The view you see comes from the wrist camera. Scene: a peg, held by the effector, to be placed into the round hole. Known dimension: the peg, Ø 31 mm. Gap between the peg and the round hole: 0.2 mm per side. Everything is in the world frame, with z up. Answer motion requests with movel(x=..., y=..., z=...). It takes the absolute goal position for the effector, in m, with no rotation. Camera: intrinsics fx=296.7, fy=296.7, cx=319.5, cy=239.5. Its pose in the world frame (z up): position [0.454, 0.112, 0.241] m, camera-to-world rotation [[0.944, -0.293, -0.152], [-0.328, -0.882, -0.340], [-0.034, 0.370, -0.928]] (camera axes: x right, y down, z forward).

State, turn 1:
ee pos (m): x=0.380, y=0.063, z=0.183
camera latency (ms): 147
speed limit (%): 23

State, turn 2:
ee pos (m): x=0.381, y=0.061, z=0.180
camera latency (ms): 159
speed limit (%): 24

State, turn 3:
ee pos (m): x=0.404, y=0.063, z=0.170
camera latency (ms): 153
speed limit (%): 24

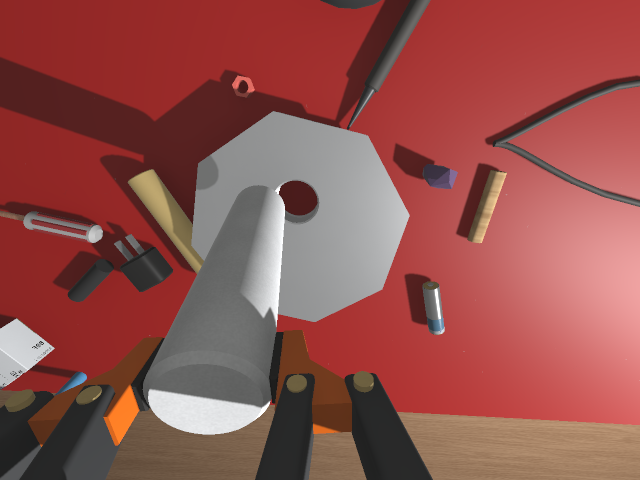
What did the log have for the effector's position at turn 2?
x=0.381, y=0.061, z=0.180
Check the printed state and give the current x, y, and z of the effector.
x=0.404, y=0.063, z=0.170
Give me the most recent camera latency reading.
153 ms
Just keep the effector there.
movel(x=0.404, y=0.063, z=0.170)
